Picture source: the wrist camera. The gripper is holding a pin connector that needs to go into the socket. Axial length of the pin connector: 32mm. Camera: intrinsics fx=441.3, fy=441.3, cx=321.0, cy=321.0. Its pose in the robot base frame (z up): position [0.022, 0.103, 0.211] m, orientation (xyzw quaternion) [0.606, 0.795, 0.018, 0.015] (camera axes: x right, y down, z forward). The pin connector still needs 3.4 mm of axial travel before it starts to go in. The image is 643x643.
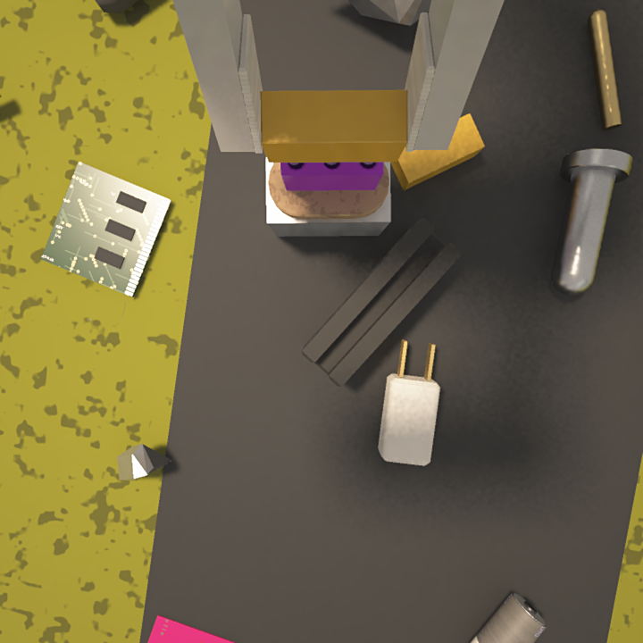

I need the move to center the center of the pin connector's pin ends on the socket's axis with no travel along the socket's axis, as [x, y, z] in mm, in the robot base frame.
[-0.4, 0.2, 0.0]
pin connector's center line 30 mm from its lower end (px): [334, 119]
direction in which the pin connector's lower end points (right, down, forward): [0.00, -0.05, 1.00]
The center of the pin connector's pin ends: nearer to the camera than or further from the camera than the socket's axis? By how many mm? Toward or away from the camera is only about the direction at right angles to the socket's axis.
0 mm
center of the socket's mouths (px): [332, 159]
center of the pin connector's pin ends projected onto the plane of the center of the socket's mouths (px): [331, 160]
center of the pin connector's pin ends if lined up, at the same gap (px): [332, 156]
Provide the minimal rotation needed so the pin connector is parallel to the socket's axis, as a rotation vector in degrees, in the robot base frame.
[0, 0, 0]
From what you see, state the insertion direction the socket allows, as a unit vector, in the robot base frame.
[0.00, 0.00, -1.00]
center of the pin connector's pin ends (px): [331, 157]
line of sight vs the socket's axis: 17.5°
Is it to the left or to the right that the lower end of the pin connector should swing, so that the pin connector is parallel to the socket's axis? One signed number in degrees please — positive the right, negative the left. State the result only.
0.1
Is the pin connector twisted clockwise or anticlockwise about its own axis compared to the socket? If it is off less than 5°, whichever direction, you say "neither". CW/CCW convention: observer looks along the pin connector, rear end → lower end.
neither
